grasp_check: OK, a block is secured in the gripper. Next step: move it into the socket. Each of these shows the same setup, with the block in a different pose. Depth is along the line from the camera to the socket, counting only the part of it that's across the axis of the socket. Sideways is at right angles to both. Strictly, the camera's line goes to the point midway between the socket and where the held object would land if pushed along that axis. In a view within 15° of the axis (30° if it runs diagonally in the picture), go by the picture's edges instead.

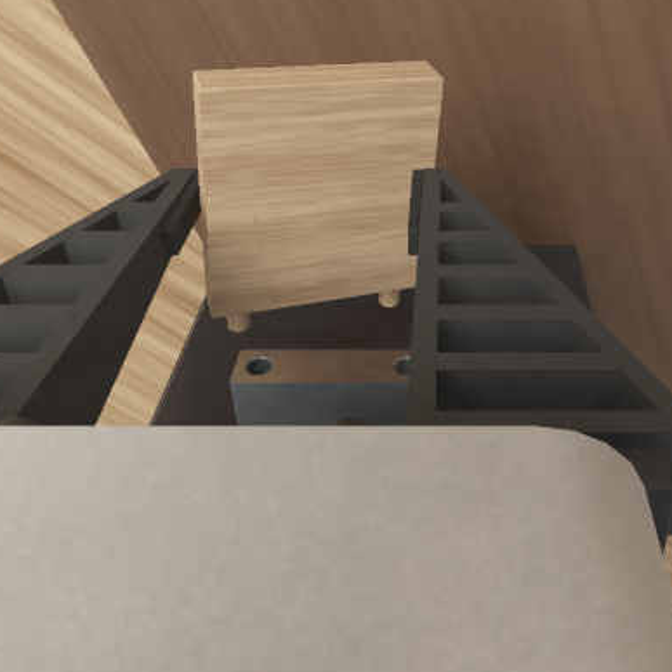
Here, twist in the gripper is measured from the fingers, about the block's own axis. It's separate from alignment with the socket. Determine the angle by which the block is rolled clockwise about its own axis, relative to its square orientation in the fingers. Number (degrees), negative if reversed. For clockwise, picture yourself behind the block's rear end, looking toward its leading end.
-22
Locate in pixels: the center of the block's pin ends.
(316, 314)
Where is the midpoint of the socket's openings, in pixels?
(332, 366)
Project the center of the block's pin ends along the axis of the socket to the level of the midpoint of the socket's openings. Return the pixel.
(321, 362)

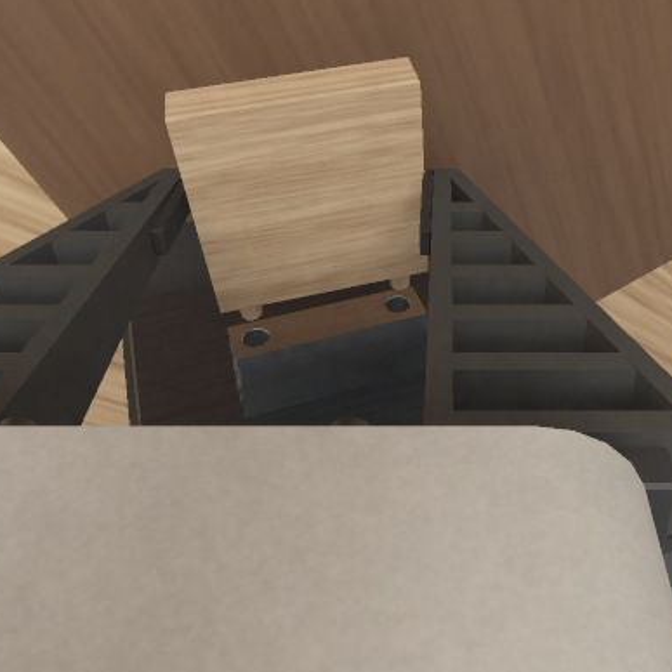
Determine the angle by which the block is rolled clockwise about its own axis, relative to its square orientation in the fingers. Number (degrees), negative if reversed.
-15
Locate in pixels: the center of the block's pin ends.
(327, 299)
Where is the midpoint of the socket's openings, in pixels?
(328, 320)
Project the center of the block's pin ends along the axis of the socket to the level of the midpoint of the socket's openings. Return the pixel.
(329, 321)

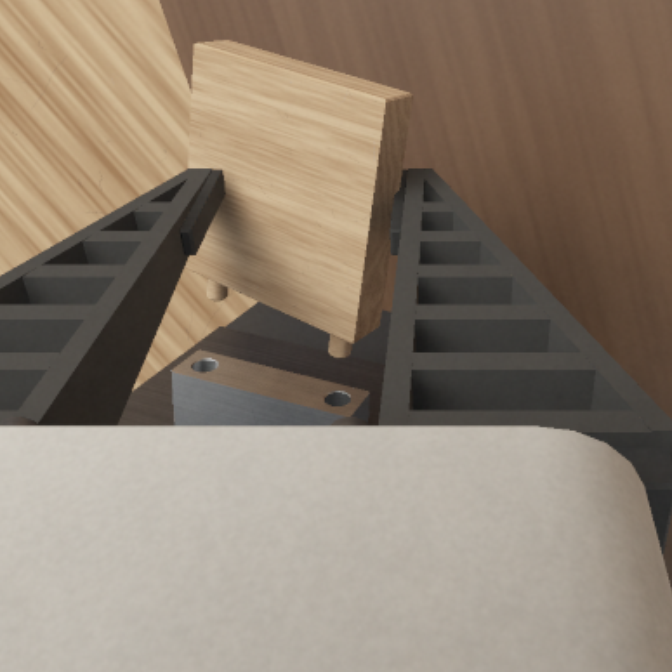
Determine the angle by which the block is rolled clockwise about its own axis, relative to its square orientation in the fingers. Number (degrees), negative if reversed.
29
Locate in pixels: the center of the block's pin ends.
(275, 324)
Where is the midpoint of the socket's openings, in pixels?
(269, 381)
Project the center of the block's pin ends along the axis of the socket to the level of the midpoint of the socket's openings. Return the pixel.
(276, 389)

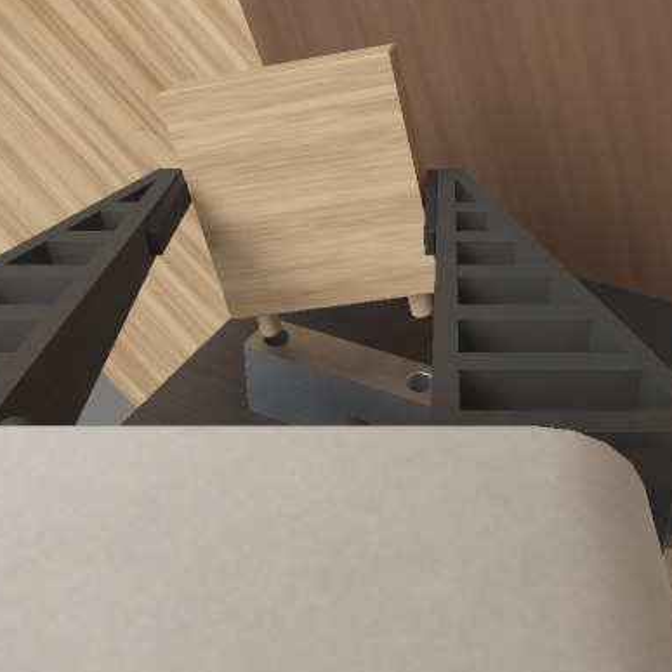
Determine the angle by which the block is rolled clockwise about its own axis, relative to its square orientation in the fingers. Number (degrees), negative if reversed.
5
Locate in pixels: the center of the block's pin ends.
(346, 323)
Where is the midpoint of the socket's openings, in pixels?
(346, 359)
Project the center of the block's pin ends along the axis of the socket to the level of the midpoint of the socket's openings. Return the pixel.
(346, 343)

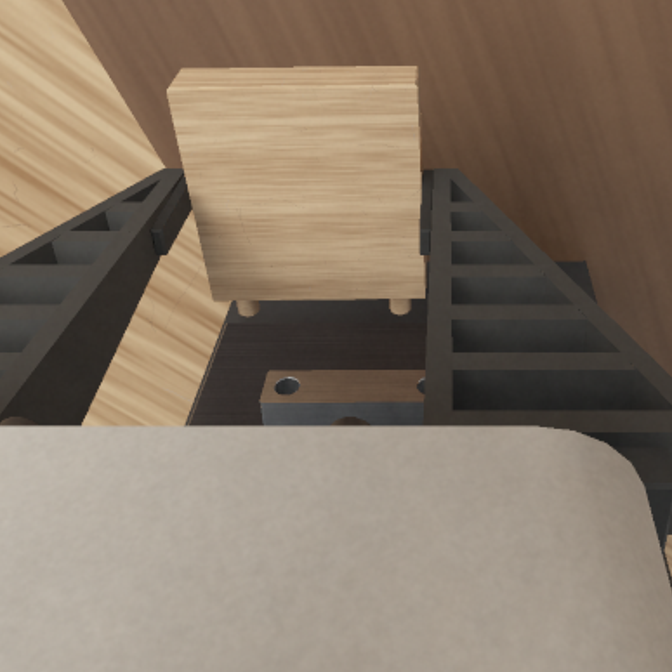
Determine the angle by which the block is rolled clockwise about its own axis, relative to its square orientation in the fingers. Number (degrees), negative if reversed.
0
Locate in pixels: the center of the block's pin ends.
(325, 310)
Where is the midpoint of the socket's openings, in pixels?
(358, 385)
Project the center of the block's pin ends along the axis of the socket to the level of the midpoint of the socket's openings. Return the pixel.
(332, 385)

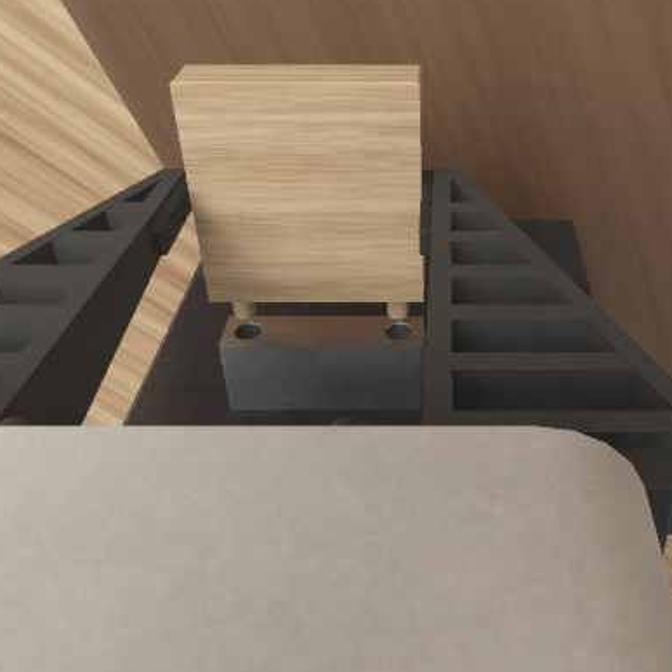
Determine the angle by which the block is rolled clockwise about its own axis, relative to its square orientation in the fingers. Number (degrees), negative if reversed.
0
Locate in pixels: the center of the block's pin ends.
(322, 314)
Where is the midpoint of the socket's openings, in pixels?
(323, 330)
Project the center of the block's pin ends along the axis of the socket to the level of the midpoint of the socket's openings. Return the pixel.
(323, 330)

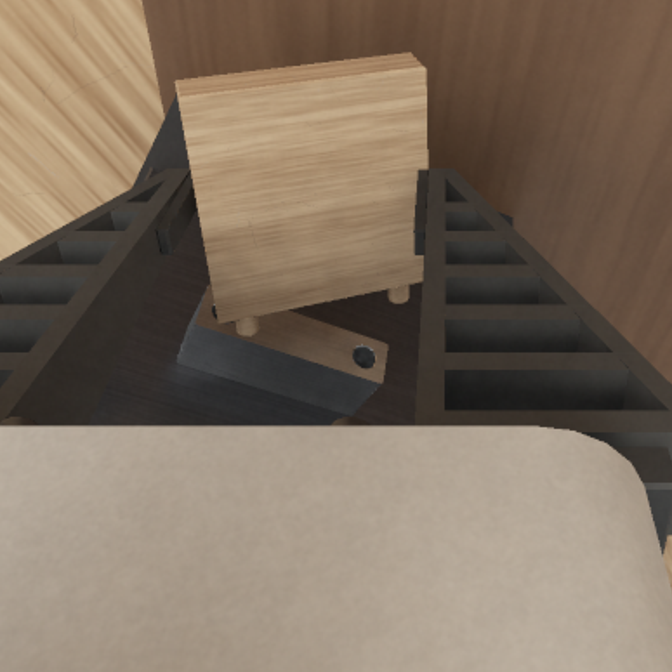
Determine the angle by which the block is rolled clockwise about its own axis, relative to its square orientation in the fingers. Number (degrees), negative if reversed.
-20
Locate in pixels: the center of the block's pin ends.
(325, 314)
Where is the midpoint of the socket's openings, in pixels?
(296, 334)
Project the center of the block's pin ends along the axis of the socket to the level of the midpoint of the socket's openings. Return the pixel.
(308, 338)
